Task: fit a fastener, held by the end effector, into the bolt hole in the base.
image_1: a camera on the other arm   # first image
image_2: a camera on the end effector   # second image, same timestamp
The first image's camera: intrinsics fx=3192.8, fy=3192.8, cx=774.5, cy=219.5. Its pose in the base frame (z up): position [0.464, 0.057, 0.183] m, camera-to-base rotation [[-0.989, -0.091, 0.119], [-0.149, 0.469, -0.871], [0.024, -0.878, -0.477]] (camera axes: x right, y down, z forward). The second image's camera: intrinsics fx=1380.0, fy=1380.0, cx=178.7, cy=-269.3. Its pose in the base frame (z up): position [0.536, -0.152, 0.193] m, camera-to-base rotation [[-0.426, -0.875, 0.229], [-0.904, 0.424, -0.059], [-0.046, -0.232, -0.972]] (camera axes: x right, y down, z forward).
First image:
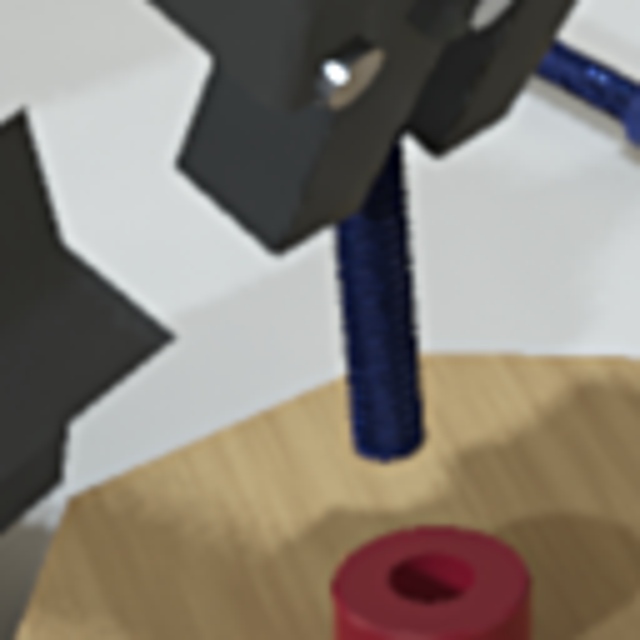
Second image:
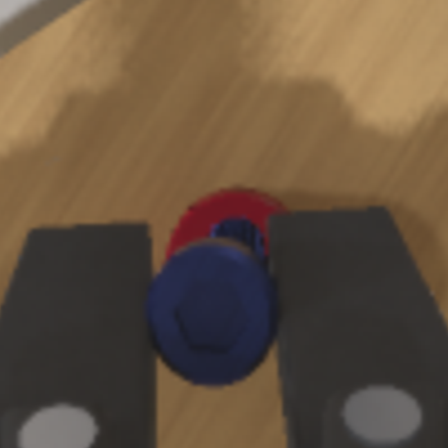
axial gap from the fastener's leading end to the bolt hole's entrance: 11.0 mm
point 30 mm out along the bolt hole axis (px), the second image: (236, 325)
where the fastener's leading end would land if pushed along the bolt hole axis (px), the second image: (237, 233)
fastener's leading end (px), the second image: (236, 247)
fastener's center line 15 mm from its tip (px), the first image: (375, 276)
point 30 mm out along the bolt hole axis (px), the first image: (420, 240)
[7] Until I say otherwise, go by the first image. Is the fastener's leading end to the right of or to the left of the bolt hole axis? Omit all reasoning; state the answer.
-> left
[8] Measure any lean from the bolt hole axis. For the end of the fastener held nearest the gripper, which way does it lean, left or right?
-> left
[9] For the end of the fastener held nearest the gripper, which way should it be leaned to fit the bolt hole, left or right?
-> right
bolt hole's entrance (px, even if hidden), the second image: (238, 271)
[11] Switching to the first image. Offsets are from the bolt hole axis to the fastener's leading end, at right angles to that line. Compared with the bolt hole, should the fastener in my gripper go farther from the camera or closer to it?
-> It should go closer to the camera.
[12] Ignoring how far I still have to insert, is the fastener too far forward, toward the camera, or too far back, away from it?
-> It's too far back.
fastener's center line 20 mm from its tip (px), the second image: (226, 276)
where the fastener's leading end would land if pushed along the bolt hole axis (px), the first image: (394, 562)
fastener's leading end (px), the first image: (389, 444)
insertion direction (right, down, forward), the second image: [0.05, 0.23, 0.97]
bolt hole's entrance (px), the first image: (431, 578)
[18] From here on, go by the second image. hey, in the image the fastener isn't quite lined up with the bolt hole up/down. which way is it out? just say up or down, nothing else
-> up
